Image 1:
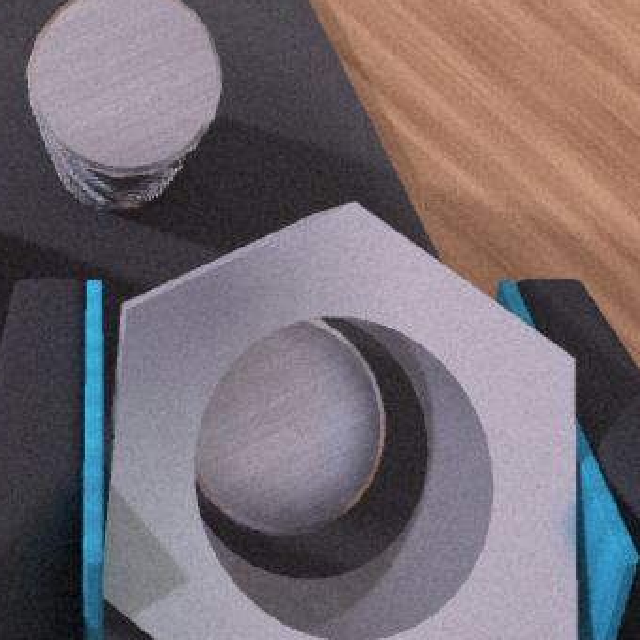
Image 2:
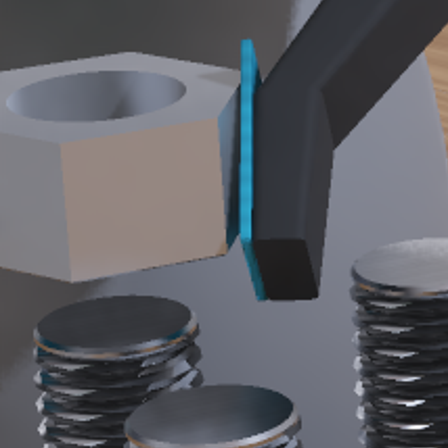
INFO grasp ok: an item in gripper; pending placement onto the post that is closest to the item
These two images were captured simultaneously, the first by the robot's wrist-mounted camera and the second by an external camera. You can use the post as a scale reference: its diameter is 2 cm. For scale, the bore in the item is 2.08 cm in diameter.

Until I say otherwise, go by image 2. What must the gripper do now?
It's lined up and straight, so slide it straight on.
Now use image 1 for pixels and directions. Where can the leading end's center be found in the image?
(302, 440)
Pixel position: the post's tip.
(282, 420)
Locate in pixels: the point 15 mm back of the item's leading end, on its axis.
(337, 469)
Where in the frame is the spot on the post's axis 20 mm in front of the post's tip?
(321, 450)
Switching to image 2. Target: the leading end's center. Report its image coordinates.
(107, 231)
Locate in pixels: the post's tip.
(114, 321)
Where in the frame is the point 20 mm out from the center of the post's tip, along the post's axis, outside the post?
(101, 163)
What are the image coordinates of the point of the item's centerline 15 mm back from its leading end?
(98, 111)
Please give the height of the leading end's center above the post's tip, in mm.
11.3 mm
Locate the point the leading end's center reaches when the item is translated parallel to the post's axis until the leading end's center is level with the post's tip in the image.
(115, 320)
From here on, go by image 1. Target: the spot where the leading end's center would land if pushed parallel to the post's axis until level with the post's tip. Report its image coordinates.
(282, 424)
